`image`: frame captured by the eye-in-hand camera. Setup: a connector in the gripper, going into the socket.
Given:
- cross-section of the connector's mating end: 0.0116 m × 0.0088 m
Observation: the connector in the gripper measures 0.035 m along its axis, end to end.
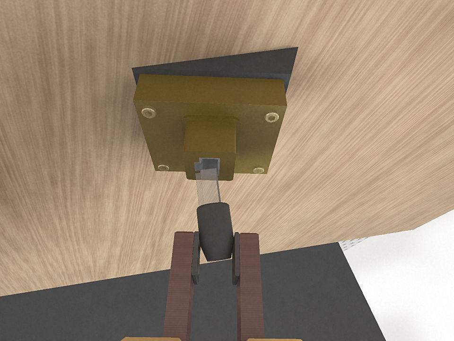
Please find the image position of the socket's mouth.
[209, 167]

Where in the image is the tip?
[208, 173]

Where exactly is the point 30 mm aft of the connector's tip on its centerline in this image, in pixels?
[217, 245]

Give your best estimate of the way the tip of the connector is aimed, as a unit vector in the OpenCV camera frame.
[-0.14, -0.93, 0.34]

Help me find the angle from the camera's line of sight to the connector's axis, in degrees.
70°

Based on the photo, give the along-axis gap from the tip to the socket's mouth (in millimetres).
2.3 mm

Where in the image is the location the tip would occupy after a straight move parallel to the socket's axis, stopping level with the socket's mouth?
[208, 168]

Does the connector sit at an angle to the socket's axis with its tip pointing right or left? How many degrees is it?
Left, 9°

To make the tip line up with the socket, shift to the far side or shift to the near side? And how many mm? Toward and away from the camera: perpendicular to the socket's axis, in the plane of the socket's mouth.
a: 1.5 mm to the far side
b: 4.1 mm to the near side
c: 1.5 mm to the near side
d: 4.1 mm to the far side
c

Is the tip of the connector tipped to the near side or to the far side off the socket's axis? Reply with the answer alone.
Near side

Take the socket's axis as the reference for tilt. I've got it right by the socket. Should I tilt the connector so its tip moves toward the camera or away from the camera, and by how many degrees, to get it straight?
Tip away from the camera, 12°

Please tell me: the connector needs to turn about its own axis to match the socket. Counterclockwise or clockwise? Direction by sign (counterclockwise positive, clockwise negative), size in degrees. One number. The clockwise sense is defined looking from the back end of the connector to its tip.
0
